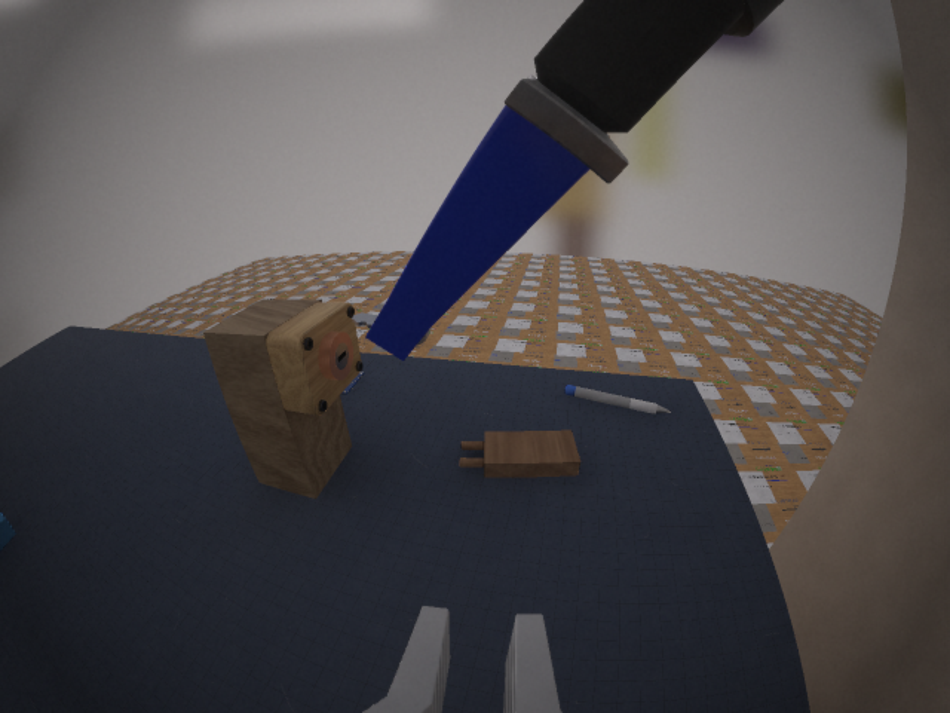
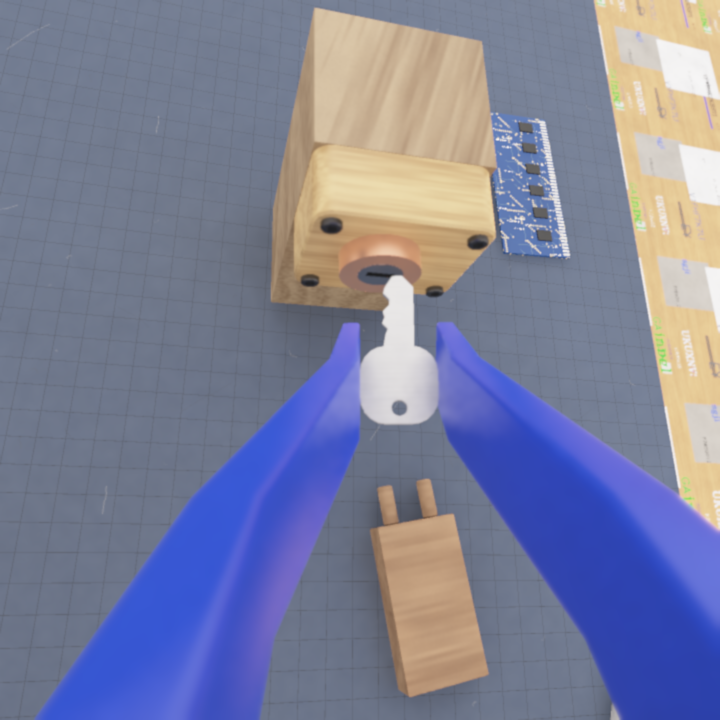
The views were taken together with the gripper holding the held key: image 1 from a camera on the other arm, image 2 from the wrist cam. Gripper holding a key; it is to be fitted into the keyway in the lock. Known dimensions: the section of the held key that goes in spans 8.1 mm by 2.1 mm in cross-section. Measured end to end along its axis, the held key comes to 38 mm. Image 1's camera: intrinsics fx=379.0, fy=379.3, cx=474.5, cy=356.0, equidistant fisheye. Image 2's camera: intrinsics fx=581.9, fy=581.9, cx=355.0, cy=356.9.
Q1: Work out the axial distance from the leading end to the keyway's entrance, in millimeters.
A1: 12.0 mm
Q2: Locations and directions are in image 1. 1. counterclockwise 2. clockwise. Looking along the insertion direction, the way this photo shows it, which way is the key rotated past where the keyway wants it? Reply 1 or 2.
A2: 1
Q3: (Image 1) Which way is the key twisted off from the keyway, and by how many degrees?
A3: Counterclockwise, 15°
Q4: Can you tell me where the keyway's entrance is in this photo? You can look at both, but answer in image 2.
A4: (380, 275)
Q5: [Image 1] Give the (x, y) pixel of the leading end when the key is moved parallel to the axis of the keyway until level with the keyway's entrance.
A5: (332, 317)
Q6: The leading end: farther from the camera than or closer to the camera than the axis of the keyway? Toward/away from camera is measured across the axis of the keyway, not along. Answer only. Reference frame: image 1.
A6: closer
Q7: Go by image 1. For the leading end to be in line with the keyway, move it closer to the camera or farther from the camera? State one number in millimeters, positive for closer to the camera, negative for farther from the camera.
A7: -11.7
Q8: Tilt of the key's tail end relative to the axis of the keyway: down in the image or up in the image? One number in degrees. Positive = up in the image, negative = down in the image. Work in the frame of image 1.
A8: -7
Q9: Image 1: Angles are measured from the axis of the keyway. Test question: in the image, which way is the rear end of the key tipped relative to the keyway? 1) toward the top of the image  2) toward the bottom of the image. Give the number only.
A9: 2
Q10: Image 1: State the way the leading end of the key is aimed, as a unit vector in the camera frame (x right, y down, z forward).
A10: [-0.98, -0.18, 0.10]
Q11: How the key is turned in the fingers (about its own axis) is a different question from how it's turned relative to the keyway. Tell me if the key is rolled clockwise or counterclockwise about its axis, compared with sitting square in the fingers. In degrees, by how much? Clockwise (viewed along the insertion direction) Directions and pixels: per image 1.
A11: 0 degrees
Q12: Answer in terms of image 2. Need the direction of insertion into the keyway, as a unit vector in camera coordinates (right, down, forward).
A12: [-0.02, -0.95, 0.32]
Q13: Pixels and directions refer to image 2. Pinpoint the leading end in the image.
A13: (396, 277)
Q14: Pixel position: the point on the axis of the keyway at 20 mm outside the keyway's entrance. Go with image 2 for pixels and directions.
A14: (382, 336)
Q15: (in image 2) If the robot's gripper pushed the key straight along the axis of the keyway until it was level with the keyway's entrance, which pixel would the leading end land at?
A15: (394, 237)
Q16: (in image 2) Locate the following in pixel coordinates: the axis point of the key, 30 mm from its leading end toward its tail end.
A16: (398, 391)
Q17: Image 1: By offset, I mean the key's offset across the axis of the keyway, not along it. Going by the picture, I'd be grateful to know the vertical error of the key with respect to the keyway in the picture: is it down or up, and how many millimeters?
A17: Up, 19.1 mm
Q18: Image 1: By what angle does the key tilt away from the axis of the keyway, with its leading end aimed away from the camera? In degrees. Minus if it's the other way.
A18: -4
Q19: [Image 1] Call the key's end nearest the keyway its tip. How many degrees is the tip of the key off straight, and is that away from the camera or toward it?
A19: 4°, toward the camera
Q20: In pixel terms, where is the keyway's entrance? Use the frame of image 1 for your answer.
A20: (341, 356)
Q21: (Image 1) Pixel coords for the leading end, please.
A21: (353, 318)
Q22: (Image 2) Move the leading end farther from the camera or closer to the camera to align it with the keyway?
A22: farther
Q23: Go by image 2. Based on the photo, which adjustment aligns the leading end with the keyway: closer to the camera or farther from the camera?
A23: farther
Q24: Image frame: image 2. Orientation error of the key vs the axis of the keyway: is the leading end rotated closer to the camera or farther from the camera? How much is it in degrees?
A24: closer, 8 degrees
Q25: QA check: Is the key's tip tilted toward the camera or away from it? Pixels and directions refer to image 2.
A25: The tip is tilted 8° toward the camera.
